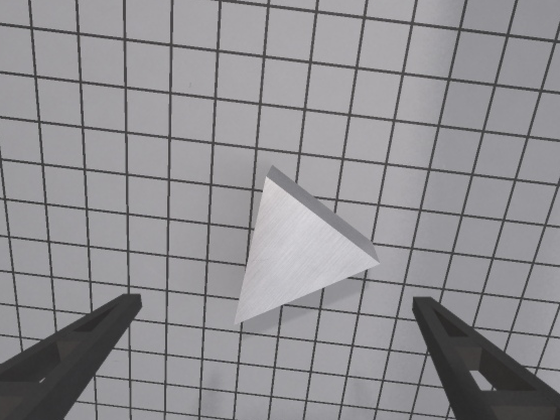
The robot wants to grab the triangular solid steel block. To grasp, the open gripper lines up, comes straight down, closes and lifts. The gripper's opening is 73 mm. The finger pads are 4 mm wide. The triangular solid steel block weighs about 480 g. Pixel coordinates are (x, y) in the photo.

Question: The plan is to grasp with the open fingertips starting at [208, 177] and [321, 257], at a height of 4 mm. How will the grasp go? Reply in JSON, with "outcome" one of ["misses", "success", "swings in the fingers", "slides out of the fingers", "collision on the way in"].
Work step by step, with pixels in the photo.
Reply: Way in: a finger hits the triangular solid steel block at [327, 284].
Answer: {"outcome": "collision on the way in"}
